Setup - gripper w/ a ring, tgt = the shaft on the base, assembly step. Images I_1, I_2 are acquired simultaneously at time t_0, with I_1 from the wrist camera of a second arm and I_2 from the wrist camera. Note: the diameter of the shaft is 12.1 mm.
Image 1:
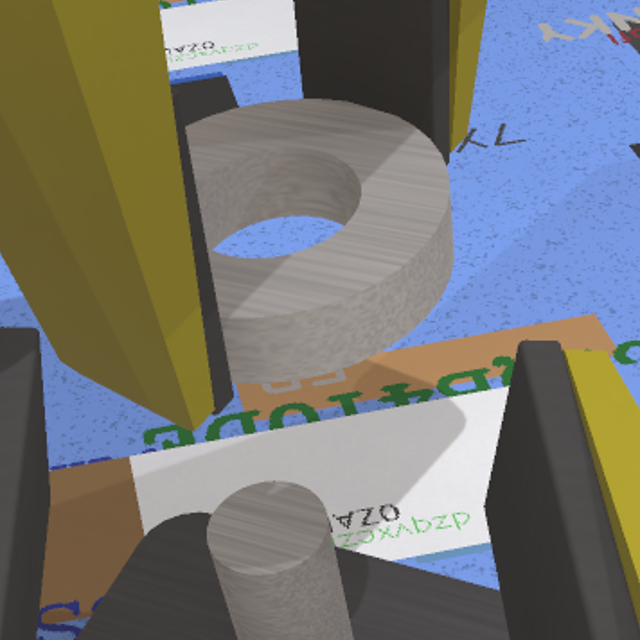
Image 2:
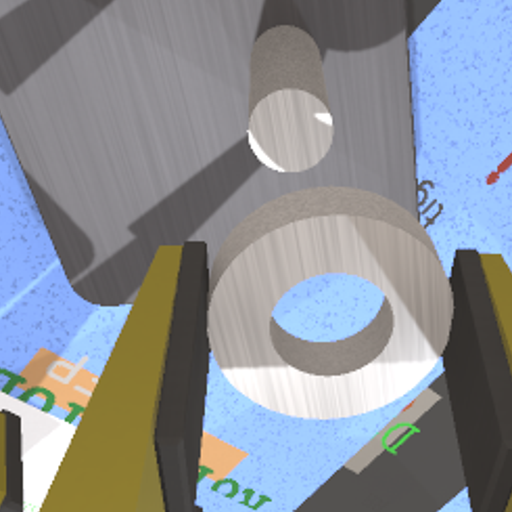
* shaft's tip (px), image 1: [266, 526]
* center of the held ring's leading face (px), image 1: [283, 269]
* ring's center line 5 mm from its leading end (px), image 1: [274, 218]
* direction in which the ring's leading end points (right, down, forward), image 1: [0.15, 0.62, 0.77]
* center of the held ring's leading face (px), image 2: [326, 294]
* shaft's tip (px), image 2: [290, 132]
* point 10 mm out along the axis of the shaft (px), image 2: [293, 162]
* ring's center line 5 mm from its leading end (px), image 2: [330, 319]
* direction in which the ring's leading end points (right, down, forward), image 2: [-0.10, -0.65, 0.75]
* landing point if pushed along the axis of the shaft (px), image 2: [312, 173]
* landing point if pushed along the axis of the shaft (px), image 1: [336, 527]
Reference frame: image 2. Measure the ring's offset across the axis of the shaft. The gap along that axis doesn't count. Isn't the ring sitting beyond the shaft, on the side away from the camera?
Yes
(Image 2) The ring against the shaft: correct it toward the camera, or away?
toward the camera
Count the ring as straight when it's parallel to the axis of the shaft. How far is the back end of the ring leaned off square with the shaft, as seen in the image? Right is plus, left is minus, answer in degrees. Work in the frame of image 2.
2°
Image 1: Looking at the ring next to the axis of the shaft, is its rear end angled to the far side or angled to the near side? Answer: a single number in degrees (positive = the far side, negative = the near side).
+1
